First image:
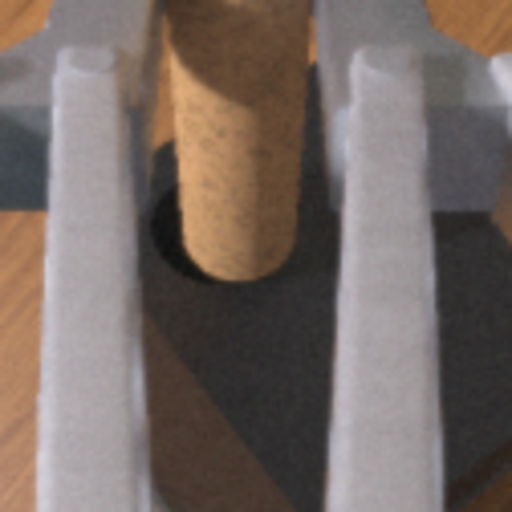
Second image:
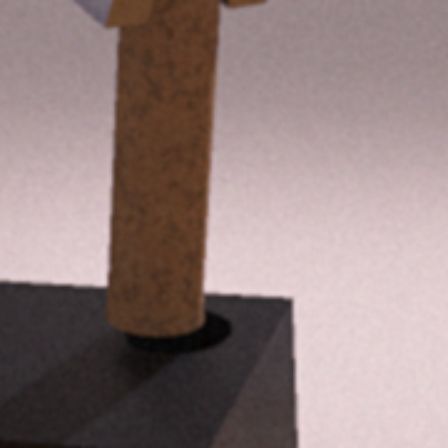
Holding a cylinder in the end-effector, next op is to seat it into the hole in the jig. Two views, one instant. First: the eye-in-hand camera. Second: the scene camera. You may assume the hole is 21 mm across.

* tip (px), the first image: (239, 231)
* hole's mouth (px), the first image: (212, 228)
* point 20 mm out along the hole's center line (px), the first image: (226, 170)
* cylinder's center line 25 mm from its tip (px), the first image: (239, 155)
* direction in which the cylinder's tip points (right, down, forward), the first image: [0.00, 0.63, 0.77]
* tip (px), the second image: (153, 318)
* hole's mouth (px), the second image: (178, 331)
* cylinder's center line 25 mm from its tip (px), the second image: (160, 194)
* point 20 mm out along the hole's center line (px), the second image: (173, 236)
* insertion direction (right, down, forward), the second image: [0.09, 0.86, 0.50]
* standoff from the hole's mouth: 0.36 cm
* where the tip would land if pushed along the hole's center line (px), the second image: (155, 335)
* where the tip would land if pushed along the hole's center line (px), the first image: (236, 240)
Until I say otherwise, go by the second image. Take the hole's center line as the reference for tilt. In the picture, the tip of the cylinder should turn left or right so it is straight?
right
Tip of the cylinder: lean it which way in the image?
Right
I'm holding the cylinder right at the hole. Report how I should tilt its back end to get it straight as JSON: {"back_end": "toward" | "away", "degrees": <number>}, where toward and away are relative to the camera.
{"back_end": "toward", "degrees": 5}
